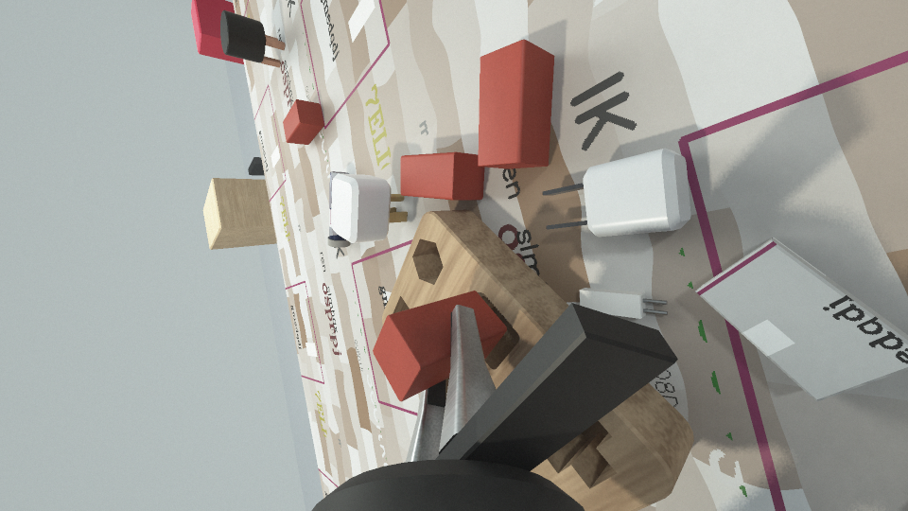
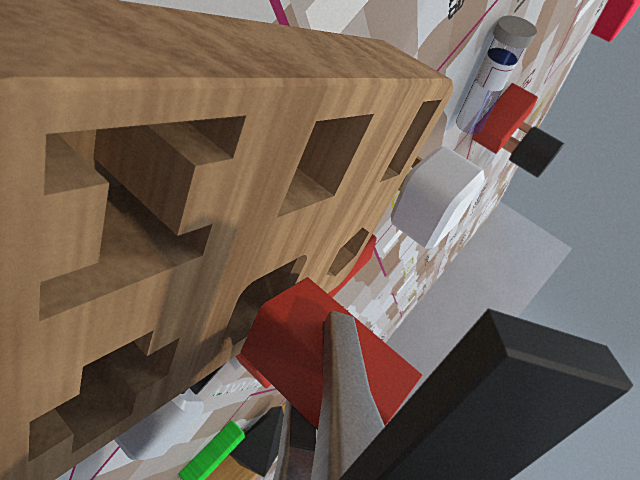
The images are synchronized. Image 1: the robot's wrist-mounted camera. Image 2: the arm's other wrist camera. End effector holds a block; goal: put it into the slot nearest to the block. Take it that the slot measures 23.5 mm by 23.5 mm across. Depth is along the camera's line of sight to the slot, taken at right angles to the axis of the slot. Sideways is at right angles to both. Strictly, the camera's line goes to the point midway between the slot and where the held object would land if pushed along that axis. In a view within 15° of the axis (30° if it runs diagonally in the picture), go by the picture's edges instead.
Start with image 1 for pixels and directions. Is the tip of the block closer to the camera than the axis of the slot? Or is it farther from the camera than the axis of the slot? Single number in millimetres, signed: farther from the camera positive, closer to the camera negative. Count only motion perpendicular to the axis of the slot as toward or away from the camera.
-2

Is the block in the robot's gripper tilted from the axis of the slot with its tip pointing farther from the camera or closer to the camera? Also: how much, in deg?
0 degrees

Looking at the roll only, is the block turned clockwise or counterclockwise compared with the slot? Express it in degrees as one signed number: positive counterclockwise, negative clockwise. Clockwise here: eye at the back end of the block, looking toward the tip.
0
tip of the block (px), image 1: [479, 324]
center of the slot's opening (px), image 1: [485, 334]
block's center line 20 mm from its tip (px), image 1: [442, 339]
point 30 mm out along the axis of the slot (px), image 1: [428, 359]
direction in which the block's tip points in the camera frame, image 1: [0.74, -0.12, 0.66]
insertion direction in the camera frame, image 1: [0.74, -0.12, 0.67]
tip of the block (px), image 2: [274, 314]
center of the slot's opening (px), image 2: [264, 303]
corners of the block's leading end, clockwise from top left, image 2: [261, 304], [309, 275], [285, 322], [238, 354]
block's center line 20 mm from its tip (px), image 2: [327, 363]
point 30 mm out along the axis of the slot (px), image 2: [347, 379]
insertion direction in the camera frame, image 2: [-0.74, -0.60, 0.32]
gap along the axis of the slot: 3 mm
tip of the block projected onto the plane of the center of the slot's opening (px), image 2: [267, 307]
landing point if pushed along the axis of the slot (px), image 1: [484, 322]
